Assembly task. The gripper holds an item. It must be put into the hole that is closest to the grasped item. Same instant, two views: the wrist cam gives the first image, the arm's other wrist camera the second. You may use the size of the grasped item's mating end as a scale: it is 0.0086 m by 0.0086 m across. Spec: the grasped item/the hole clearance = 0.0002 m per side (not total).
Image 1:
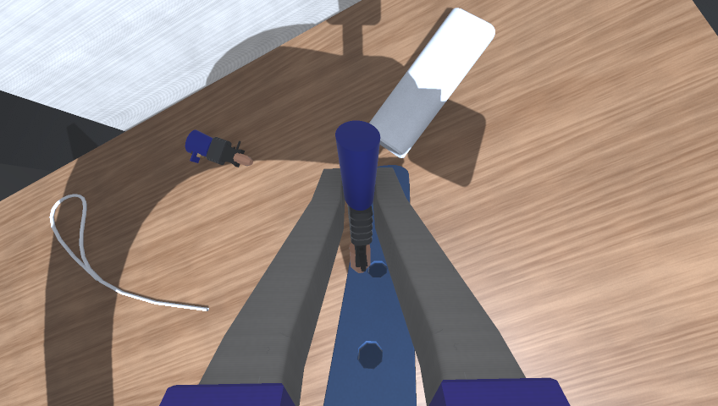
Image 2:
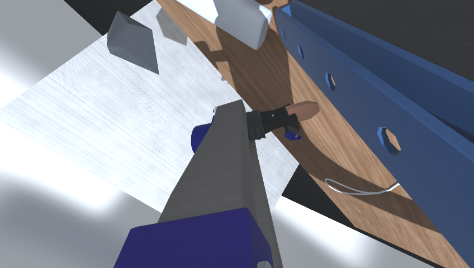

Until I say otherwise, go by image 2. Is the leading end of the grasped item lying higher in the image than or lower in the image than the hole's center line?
lower
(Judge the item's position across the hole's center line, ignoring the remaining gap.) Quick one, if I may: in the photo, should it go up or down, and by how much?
Up, 9 mm
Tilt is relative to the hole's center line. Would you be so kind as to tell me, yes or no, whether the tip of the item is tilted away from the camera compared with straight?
Yes
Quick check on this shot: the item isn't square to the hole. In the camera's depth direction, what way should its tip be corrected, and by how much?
Toward the camera, 3°
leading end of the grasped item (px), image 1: (360, 268)
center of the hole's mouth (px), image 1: (377, 269)
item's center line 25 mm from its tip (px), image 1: (359, 229)
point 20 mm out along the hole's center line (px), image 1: (372, 242)
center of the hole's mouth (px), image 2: (330, 81)
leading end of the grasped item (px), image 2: (317, 107)
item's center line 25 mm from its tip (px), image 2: (267, 120)
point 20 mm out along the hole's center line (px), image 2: (289, 99)
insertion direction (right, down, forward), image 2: [0.90, -0.37, -0.24]
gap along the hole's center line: 9 mm
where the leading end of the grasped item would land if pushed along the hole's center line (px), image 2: (337, 99)
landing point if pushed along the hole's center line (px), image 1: (363, 280)
